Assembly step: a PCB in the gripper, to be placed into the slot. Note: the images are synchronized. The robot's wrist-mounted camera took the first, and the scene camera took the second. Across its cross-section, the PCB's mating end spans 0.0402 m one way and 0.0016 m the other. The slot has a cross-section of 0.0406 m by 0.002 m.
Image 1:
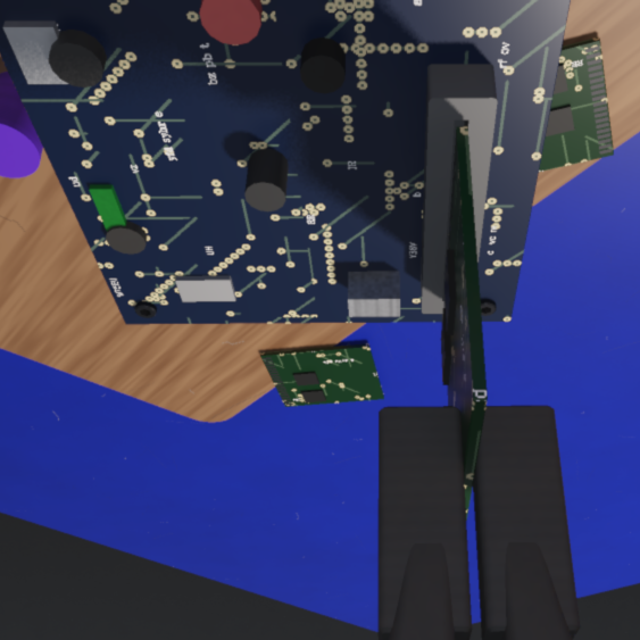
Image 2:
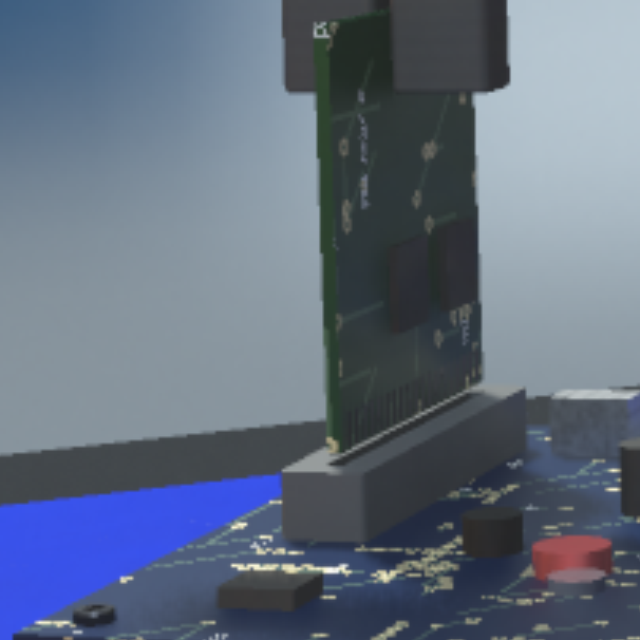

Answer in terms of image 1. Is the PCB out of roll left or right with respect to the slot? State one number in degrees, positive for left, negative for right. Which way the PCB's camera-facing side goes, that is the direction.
0
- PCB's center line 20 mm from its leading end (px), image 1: (459,330)
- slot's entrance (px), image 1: (453,222)
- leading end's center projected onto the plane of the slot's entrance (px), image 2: (409,426)
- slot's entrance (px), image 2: (409,426)
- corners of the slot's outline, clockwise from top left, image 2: (325,464), (469,390), (486,391), (343,465)
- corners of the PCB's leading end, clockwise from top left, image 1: (456,126), (467,126), (452,304), (443,304)
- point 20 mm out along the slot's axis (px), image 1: (459,324)

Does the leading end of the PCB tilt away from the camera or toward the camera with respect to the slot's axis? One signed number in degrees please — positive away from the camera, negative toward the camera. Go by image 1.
0

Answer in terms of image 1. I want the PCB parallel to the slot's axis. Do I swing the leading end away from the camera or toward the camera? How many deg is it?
0°
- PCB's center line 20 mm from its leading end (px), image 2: (403,231)
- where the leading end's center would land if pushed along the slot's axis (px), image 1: (453,221)

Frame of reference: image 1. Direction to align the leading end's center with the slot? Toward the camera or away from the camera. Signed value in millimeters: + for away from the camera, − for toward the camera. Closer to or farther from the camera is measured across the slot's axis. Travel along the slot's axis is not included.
0.1

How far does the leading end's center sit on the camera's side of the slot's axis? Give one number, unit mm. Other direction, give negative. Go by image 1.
0.1
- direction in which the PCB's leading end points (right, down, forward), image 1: [-0.01, -0.86, 0.51]
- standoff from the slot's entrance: 1.1 mm
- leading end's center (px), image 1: (454,227)
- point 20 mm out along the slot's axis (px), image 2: (403,241)
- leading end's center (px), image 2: (409,416)
